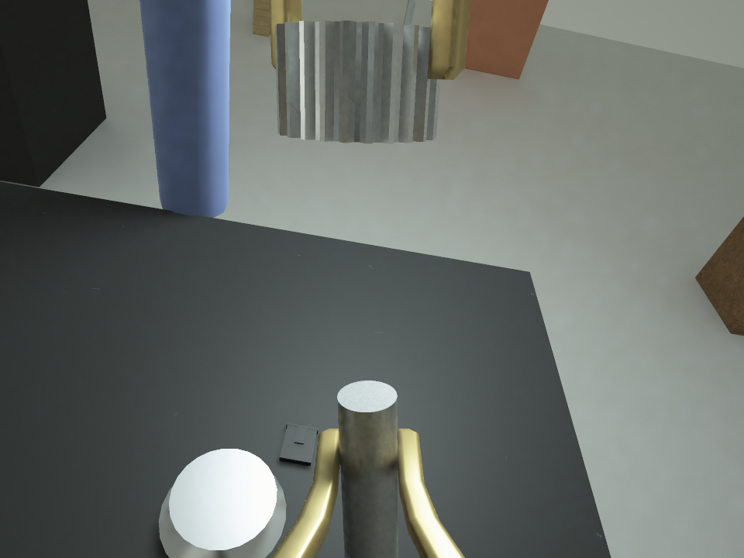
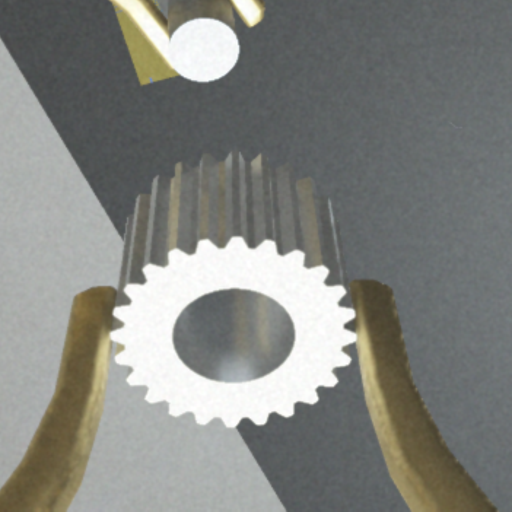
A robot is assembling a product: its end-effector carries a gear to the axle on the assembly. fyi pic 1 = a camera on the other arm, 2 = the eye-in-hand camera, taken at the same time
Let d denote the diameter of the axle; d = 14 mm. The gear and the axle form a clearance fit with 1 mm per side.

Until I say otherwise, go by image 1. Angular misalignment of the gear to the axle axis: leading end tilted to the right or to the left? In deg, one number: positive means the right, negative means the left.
-3
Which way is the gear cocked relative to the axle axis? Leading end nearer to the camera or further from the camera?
further
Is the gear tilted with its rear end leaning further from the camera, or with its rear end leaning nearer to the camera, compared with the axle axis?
nearer
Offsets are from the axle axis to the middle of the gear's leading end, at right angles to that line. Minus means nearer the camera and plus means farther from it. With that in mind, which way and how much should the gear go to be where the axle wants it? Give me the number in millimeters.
-1.9 mm
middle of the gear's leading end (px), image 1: x=357, y=134
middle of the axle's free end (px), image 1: x=367, y=395
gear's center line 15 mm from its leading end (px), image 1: x=359, y=53
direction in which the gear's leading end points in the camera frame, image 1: [-0.03, 0.94, 0.35]
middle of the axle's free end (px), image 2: x=203, y=50
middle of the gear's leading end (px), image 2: x=232, y=241
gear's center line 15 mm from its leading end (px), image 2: x=233, y=314
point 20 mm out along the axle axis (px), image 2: x=208, y=101
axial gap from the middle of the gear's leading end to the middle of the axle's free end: 58.5 mm
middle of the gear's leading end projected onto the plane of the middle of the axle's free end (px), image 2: x=211, y=55
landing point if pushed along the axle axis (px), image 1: x=364, y=391
